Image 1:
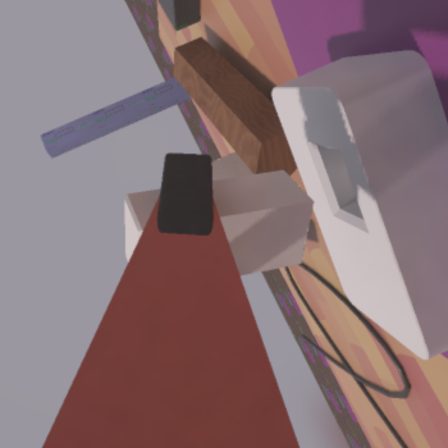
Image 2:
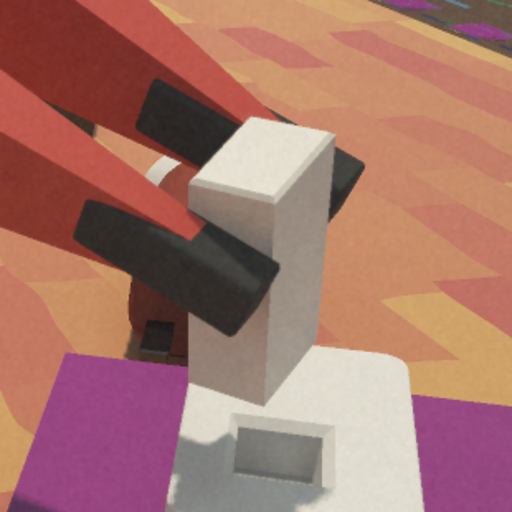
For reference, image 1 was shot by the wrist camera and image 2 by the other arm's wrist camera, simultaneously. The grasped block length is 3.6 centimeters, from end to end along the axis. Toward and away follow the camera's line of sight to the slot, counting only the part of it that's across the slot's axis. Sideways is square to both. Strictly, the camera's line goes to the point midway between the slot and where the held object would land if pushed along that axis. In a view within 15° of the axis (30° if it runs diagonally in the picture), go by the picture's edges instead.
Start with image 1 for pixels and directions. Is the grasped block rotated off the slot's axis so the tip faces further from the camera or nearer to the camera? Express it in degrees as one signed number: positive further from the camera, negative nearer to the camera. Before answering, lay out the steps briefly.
If it were straight, the grasped block would be seen about 74° from end-on
It's seen about 62° from end-on
Its rear end leans 74 - 62 = 12° nearer to the camera, so its tip points further from the camera
So: 12
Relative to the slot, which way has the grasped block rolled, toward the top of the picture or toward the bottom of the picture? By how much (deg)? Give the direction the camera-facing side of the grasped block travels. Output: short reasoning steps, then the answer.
Across its tip, its midline runs from (289, 242) to (300, 187)
Matched to the slot, that would run from (297, 249) to (292, 181)
So it's rolled about 24° toward the bottom of the picture
So: 24° down
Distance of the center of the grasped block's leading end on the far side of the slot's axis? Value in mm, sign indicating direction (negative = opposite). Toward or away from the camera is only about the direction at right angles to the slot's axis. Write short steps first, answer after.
Image 1: tip at (294, 215), slot at (335, 185)
Image 2: tip at (252, 364), slot at (280, 448)
Let g be the gap along the axis, d the offset away from image 1's camera, and s the offset downward in image 1
s ≈ 2.4 mm
In image 1 it looks 10.3 mm out along the axis: 0.93 g + 0.36 d = 10.3
In image 2 it looks -6.4 mm across the axis (right is positive): 0.9 d - 0.44 s = -6.4
Solving: g = 13.4 mm, d = -5.9 mm
So: -5.9
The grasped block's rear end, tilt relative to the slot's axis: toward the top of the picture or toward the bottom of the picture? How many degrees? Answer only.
13° up
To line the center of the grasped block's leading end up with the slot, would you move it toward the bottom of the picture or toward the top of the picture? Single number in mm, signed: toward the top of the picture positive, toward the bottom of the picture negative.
2.4
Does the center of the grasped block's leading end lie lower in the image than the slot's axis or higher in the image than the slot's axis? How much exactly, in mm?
2.4 mm lower
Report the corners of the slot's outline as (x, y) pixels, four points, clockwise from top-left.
(310, 147), (337, 154), (362, 225), (334, 211)
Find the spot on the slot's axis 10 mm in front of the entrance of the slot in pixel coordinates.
(296, 202)
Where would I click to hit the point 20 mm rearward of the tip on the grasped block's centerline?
(206, 231)
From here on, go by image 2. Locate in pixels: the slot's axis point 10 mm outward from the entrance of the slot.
(293, 390)
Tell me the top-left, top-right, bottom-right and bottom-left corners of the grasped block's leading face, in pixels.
(243, 325), (310, 344), (261, 406), (194, 384)
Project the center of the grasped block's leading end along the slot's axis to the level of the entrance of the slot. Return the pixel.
(236, 442)
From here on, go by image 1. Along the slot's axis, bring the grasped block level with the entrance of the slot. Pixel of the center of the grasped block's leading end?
(350, 190)
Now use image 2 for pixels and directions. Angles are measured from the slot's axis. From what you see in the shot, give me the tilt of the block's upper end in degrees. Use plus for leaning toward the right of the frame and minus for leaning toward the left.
-6°
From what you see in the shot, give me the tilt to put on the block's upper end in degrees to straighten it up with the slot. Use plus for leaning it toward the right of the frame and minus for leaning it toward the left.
6°
